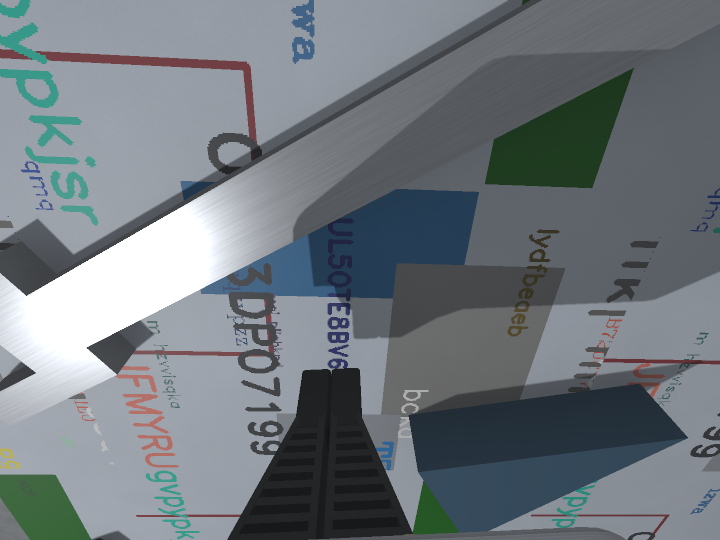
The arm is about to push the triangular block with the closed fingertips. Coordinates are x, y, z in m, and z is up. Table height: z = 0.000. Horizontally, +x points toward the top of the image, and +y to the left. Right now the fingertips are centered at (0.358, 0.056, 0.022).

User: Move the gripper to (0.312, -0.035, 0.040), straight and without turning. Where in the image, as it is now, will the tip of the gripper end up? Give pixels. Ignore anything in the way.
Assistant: (593, 514)

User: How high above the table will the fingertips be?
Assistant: 0.040 m

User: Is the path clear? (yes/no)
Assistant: yes

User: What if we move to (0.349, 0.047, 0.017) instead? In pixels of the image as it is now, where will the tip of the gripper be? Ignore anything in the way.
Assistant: (357, 395)

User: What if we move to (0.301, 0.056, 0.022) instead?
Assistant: (337, 489)

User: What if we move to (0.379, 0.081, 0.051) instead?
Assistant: (218, 415)

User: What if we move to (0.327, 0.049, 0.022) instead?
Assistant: (352, 447)

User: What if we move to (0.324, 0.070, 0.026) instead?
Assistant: (297, 462)

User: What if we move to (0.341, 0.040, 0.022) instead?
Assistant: (380, 420)
